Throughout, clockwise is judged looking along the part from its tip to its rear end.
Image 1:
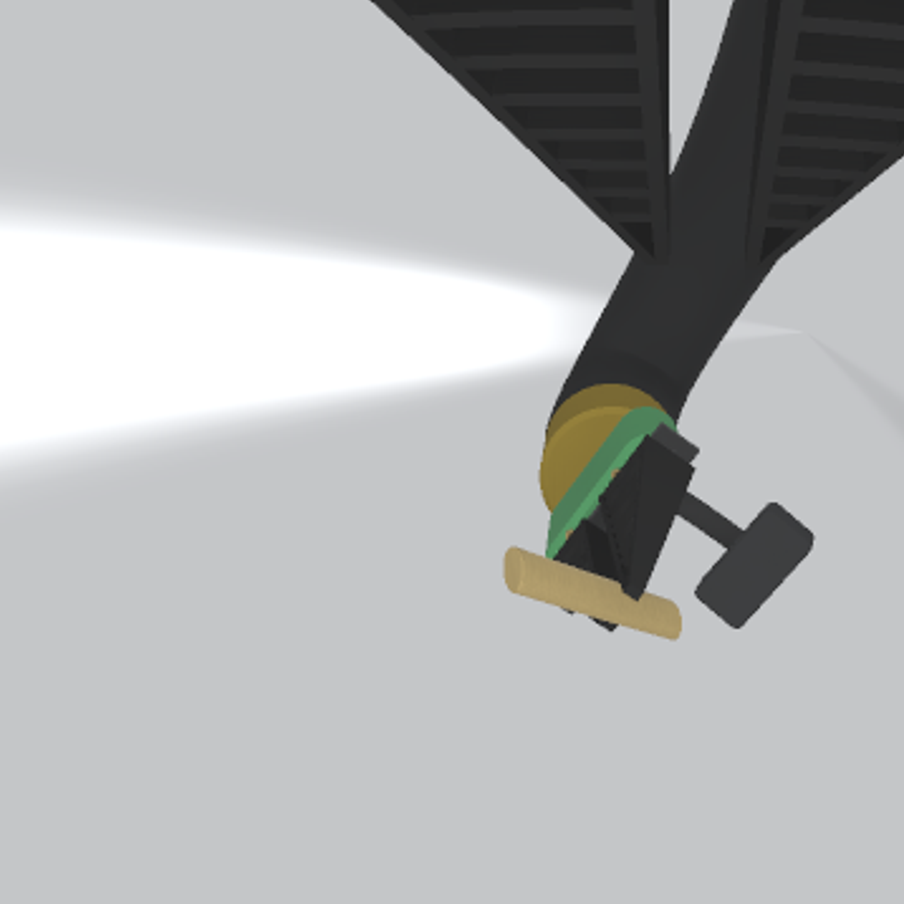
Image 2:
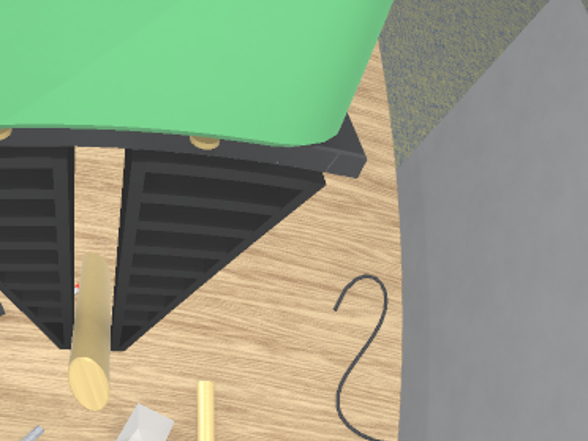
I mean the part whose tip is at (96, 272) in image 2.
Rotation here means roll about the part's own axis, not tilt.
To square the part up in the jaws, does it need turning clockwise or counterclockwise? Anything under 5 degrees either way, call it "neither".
Counterclockwise
